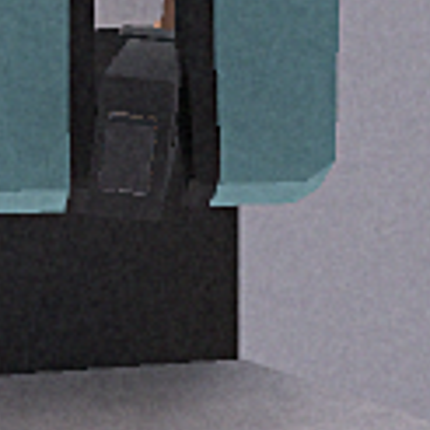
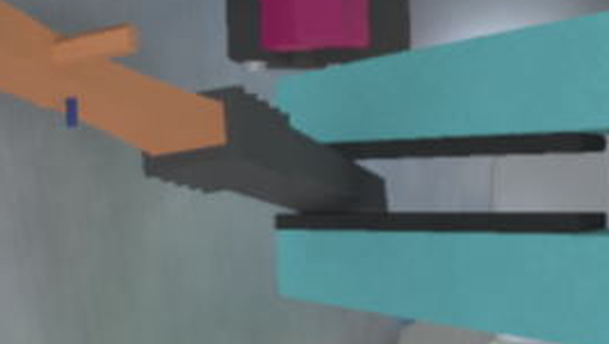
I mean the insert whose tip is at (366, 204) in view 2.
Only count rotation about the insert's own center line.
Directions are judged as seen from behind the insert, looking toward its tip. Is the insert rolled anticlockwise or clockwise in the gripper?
anticlockwise
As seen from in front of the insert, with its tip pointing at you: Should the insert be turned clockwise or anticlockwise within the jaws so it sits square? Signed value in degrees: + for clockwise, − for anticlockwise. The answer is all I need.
-7
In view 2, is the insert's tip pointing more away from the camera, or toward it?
away
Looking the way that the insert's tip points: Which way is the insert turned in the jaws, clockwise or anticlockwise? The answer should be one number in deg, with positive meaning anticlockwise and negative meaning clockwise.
7
